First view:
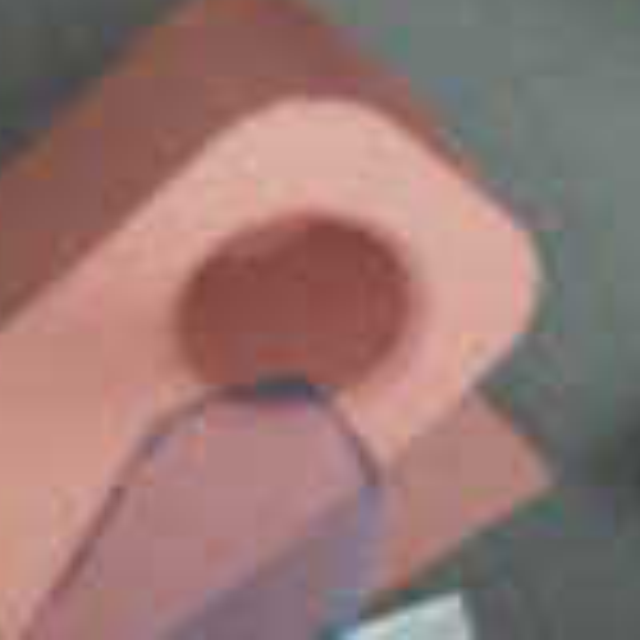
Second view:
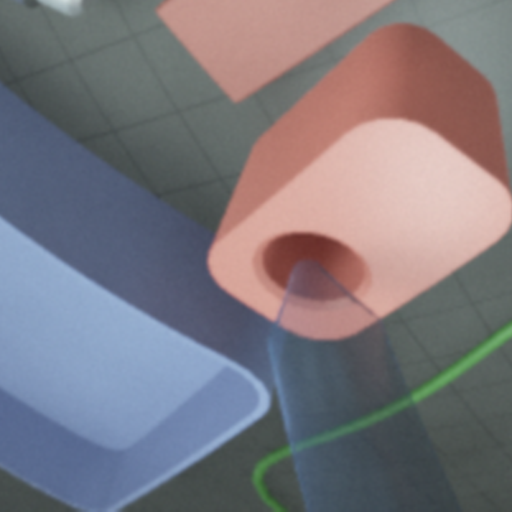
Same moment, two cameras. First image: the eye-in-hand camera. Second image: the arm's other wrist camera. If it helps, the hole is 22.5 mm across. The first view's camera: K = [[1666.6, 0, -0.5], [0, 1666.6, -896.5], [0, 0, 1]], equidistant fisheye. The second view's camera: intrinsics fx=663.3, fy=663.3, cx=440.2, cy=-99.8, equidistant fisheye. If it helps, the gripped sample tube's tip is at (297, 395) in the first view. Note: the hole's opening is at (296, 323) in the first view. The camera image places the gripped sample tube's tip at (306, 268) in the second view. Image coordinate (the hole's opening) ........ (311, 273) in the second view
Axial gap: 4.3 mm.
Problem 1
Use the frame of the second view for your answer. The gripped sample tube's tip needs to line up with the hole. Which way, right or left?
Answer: Right

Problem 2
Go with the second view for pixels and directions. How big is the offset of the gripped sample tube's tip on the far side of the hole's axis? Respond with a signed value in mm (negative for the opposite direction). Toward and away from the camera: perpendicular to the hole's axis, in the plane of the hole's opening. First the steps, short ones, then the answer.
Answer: The second view: tip at (306, 268), hole at (311, 273)
The first view: tip at (297, 395), hole at (296, 323)
Let g be the gap along the axis, d the offset away from the second view's camera, and s the offset to the right in the second view
s ≈ -1.2 mm
In the second view it looks -0.8 mm out along the axis: 0.74 g + 0.67 d = -0.8
In the first view it looks 6.9 mm out along the axis: 0.49 g - 0.72 d - 0.49 s = 6.9
Solving: g = 4.2 mm, d = -5.9 mm
Final answer: -5.9

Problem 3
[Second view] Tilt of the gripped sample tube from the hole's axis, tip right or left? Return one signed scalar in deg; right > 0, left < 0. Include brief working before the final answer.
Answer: Tip at (306, 268)
50 mm back along its center line: (372, 479)
If it were straight, that would be at (259, 481)
The difference has a component of 109.7 px right
At about 6.67 px/mm, that's 109.7 / 6.67 = 16.4 mm
Its tail end leans asin(16.4 / 50) = 19° that way, so its tip points left
Final answer: -19
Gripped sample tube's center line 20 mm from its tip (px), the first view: (253, 500)
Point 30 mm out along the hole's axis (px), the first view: (358, 482)
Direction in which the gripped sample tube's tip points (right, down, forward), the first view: [0.33, 0.26, 0.91]
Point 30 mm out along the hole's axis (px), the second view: (287, 384)
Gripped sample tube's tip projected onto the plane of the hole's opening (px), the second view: (310, 254)
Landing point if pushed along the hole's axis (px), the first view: (290, 375)

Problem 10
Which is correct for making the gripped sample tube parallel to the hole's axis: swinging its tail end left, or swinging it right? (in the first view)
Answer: Right
